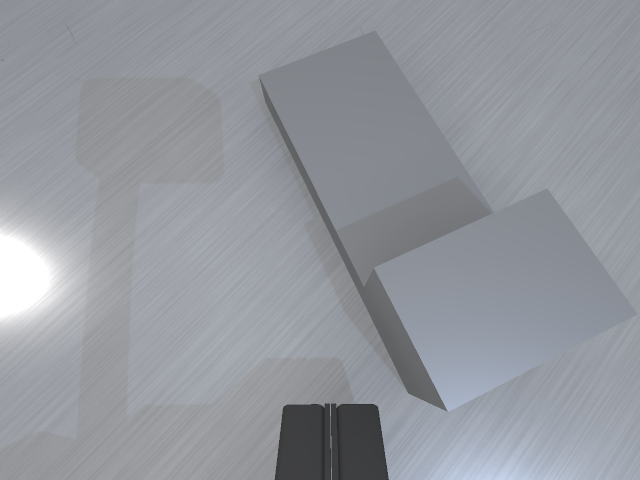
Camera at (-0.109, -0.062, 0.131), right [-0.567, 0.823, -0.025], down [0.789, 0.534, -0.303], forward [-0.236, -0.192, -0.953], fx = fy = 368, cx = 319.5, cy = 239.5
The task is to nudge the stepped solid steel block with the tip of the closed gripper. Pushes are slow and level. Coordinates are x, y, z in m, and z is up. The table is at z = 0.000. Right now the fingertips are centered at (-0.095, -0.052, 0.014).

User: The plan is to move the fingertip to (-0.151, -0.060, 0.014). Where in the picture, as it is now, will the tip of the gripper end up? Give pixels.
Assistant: (407, 251)

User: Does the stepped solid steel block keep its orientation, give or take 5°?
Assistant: No

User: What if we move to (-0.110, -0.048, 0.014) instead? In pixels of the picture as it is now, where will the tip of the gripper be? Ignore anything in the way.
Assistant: (369, 383)

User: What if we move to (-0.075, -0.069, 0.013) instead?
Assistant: (243, 447)

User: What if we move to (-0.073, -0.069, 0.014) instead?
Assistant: (237, 452)
